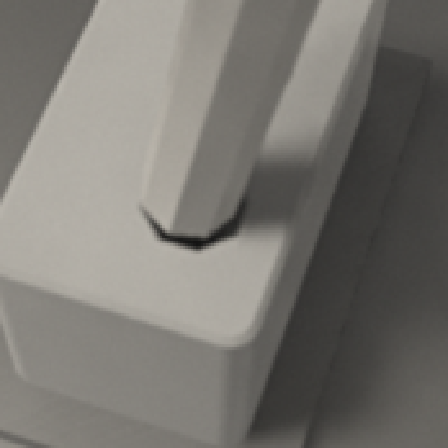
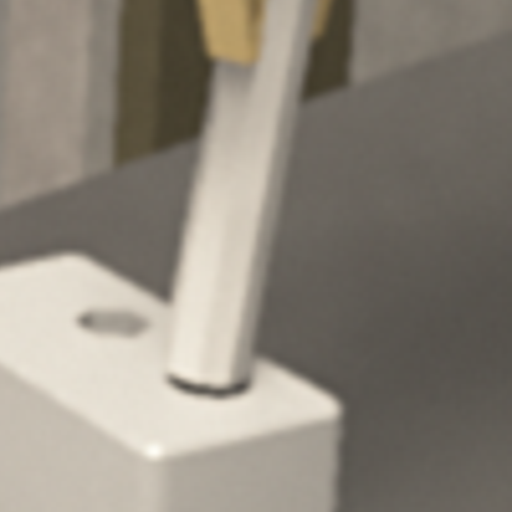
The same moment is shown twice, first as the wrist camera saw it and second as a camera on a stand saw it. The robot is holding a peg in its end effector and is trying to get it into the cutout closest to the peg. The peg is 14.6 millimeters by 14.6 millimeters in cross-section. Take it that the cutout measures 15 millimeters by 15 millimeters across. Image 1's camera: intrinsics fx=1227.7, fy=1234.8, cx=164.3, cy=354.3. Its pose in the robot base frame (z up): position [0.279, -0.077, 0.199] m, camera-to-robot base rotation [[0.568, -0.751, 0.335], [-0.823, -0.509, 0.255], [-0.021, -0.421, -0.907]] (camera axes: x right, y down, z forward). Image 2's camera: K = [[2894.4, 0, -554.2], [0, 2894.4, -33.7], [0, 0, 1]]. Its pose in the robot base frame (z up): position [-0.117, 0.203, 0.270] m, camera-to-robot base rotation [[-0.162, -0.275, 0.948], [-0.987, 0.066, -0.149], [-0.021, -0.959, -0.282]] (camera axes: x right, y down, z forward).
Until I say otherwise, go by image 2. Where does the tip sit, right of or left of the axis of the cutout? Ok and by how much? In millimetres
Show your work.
Tip at (202, 372), cutout at (210, 379)
Gap along the axis ≈ 1.5 mm
Pushed straight in, it lands at (202, 380)
Its miss has a component of 7.7 px left
Scale that way ≈ 5.38 px/mm
Offset = 7.7 / 5.38 = 1.4 mm
=> left, 1.4 mm
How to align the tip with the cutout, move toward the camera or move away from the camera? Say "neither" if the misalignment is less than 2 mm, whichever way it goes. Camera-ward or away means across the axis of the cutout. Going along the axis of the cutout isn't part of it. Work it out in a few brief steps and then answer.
Image 2: tip at (202, 372), cutout at (210, 379)
Image 1: tip at (188, 193), cutout at (195, 204)
Let g be the gap along the axis, d the offset away from image 2's camera, and s the offset to the right in image 2
s ≈ -1.4 mm
In image 2 it looks 1.2 mm out along the axis: 0.91 g + 0.41 d = 1.2
In image 1 it looks -1.2 mm across the axis (right is positive): 0.85 d + 0.52 s = -1.2
Solving: g = 1.6 mm, d = -0.6 mm
=> neither
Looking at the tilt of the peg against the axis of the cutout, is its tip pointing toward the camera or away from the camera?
toward
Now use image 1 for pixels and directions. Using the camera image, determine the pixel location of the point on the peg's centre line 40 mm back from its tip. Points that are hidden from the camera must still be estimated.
(239, 36)
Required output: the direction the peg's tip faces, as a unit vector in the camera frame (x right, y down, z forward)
[-0.15, 0.38, 0.91]
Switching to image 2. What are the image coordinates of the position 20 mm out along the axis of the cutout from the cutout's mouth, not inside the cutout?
(215, 283)
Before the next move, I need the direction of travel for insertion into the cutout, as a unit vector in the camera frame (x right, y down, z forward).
[0.02, 0.96, 0.28]
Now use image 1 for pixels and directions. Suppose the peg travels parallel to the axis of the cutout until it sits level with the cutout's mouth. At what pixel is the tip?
(188, 199)
